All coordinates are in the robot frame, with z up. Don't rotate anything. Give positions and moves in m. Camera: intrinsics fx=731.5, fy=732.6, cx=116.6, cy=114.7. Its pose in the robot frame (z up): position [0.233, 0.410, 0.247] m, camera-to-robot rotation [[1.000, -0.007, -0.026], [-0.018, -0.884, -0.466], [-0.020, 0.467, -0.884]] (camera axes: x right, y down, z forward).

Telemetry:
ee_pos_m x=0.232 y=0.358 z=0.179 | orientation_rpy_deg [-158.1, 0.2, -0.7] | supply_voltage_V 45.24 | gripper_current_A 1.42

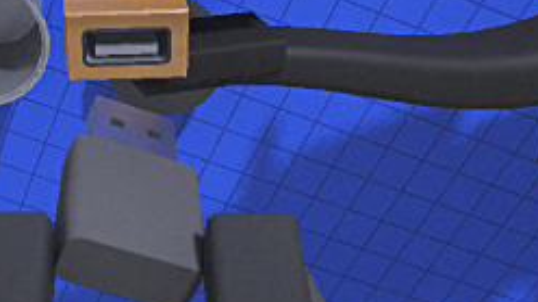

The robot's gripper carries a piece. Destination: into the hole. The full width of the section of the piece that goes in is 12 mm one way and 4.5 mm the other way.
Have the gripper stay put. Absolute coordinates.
x=0.232 y=0.358 z=0.179

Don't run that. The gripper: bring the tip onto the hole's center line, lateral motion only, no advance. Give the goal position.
x=0.232 y=0.365 z=0.179
